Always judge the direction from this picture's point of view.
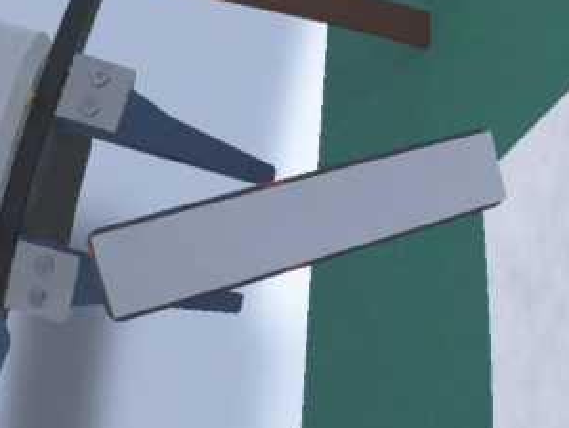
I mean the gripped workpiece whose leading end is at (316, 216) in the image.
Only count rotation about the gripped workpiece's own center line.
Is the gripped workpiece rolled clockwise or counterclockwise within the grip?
counterclockwise
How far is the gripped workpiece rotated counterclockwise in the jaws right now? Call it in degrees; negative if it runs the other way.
31
